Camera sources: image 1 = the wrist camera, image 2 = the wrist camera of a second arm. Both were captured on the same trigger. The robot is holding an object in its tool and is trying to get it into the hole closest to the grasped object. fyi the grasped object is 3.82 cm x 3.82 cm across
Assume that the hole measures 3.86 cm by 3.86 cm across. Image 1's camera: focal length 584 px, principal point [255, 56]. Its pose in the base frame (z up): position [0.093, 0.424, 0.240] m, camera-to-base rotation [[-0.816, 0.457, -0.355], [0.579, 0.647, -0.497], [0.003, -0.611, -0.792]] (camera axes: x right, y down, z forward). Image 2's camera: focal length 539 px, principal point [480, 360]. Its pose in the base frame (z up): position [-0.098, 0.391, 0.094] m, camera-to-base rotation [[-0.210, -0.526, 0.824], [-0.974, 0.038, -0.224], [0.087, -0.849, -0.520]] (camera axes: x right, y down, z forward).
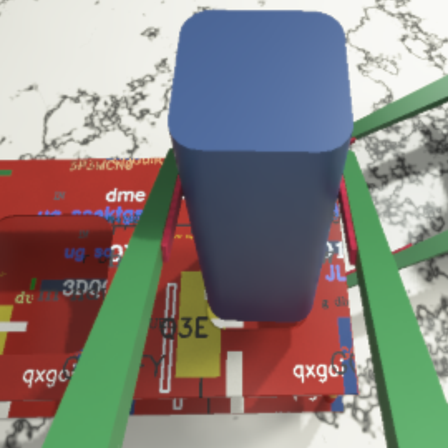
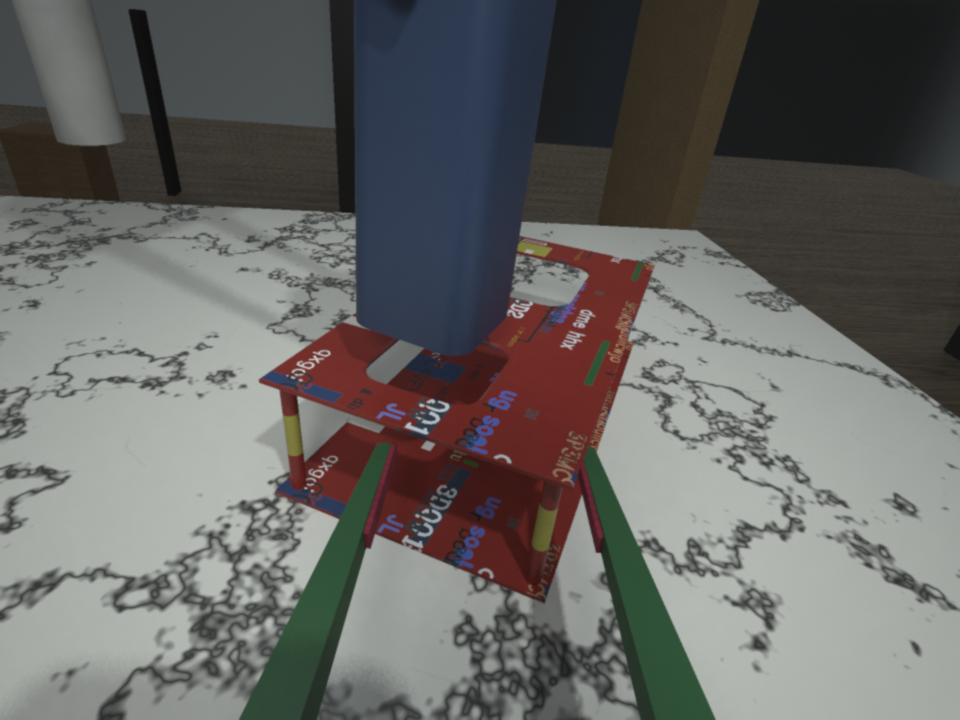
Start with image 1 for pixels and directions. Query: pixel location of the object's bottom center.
[261, 267]
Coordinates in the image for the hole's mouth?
[256, 276]
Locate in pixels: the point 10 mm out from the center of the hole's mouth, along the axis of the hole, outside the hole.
[256, 267]
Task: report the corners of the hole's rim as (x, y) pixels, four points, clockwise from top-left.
[209, 229], [301, 228], [308, 327], [206, 328]
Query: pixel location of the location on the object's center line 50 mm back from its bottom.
[261, 210]
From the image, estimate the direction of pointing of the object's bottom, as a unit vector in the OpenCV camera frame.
[0.01, 0.63, 0.78]
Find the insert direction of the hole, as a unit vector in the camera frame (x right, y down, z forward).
[0.00, 0.61, 0.79]
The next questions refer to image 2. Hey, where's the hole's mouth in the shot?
[440, 360]
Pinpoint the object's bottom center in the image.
[434, 315]
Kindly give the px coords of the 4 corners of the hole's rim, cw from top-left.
[356, 372], [415, 322], [515, 349], [471, 409]
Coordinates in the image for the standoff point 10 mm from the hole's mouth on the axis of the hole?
[441, 333]
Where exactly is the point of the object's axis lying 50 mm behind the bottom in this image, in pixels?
[448, 145]
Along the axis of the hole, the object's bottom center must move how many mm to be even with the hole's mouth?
16.7 mm
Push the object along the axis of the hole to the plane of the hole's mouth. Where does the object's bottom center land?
[432, 361]
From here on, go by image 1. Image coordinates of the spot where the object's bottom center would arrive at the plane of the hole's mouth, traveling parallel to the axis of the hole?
[260, 281]
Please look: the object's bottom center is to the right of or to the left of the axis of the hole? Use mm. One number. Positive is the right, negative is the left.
1.7
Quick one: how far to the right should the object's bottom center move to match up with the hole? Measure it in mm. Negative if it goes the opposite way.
-1.7
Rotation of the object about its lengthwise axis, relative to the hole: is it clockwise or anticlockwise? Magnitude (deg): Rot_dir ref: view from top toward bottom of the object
Clockwise, 2°
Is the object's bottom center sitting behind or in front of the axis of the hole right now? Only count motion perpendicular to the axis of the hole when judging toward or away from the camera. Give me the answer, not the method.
In front
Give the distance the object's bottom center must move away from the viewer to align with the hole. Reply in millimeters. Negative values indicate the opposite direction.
1.9
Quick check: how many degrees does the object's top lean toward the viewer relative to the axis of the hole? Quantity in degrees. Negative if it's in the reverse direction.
-1
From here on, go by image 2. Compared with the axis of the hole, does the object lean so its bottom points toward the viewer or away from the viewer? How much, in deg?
0°
